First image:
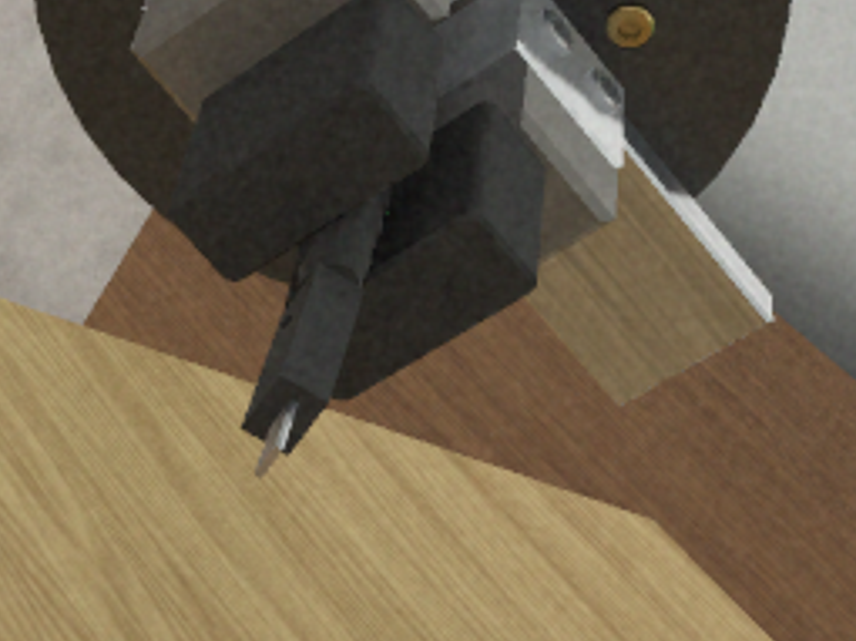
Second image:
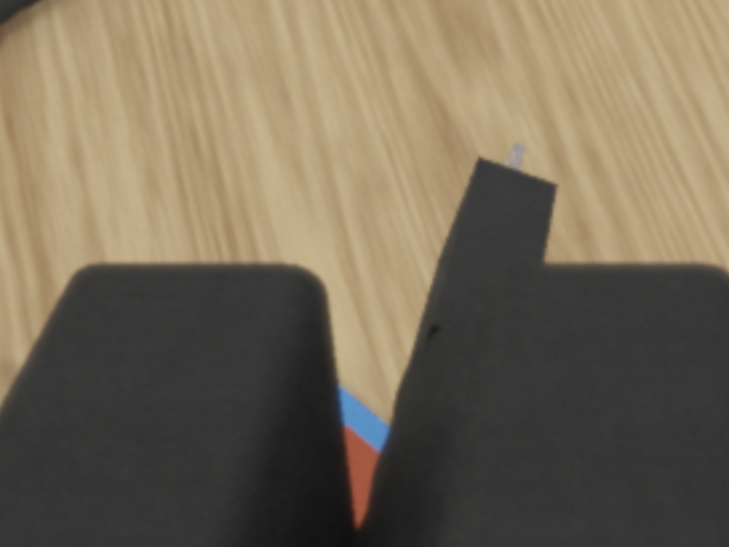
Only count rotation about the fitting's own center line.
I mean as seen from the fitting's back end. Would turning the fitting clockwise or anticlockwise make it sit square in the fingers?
anticlockwise

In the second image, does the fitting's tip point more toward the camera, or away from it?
away
